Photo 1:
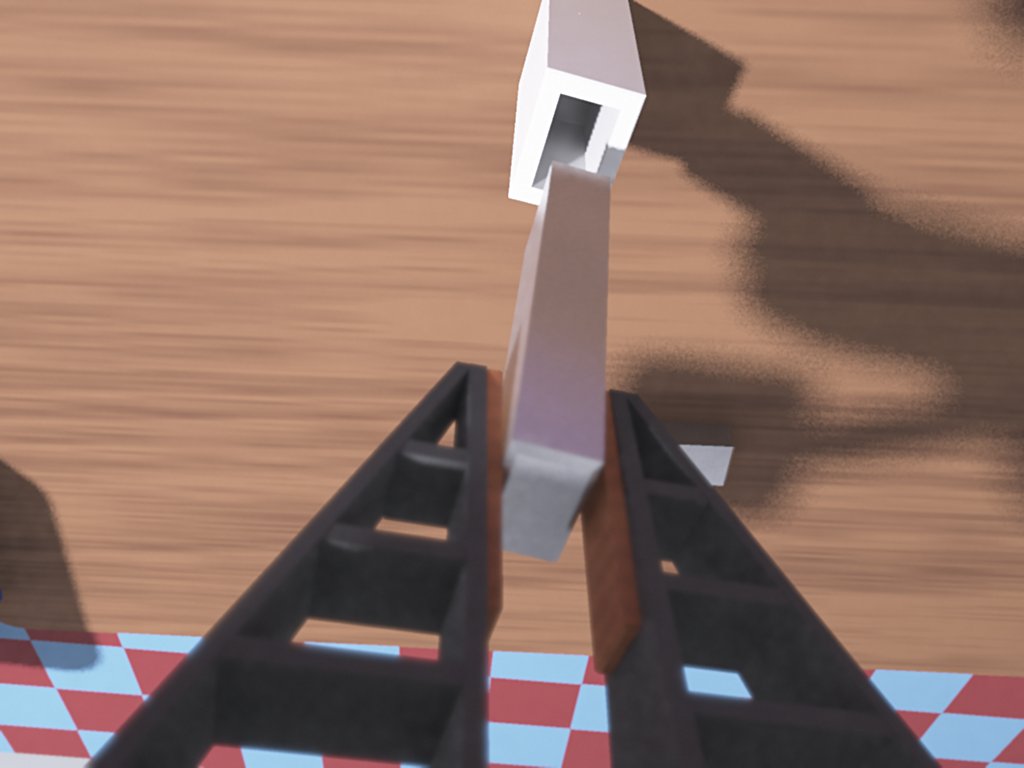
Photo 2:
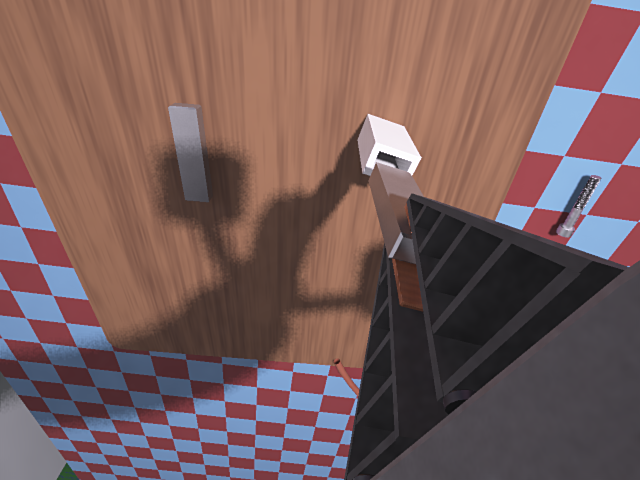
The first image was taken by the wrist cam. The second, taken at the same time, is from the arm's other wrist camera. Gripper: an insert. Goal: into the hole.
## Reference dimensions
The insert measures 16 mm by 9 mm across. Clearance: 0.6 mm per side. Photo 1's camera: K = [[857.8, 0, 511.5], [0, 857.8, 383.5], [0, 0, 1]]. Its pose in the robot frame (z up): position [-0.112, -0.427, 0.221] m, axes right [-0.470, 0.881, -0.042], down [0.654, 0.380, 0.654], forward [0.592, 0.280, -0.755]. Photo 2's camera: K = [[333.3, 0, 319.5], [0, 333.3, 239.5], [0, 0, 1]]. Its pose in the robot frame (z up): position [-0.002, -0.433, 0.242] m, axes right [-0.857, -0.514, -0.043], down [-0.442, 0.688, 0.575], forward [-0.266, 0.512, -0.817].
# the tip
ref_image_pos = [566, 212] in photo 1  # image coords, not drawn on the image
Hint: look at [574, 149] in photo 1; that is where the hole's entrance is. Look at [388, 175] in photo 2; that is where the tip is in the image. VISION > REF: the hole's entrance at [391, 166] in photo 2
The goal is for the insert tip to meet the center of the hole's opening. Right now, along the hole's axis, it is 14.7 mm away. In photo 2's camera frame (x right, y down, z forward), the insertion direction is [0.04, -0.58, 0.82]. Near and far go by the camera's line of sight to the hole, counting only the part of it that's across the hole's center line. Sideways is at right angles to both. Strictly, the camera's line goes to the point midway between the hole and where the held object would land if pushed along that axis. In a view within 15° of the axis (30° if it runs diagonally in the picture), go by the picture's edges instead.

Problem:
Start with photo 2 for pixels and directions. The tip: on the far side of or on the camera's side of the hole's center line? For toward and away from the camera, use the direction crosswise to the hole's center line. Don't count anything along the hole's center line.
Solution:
Camera's side
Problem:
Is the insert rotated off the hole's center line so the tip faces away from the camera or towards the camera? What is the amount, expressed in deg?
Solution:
Away, 3°
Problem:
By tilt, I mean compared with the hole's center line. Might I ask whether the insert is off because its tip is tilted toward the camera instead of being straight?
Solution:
No
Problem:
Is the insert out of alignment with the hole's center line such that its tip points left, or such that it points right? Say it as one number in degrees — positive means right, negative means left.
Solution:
-2
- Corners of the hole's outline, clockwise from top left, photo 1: [559, 92], [621, 109], [587, 202], [530, 187]
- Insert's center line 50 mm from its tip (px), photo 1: [543, 433]
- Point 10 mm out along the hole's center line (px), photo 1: [575, 178]
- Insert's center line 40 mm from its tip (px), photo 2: [406, 218]
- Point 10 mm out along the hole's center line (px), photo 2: [394, 174]
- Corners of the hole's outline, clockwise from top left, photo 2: [379, 150], [412, 161], [403, 180], [370, 170]
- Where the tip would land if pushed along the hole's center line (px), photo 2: [384, 163]
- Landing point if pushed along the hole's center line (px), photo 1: [566, 168]
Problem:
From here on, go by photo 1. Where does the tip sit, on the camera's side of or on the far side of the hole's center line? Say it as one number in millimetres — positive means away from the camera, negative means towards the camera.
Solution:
3.3
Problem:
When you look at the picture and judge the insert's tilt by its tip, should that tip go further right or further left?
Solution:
The tip should go further left.
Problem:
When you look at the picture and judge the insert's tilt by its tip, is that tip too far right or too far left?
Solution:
The tip is too far right.
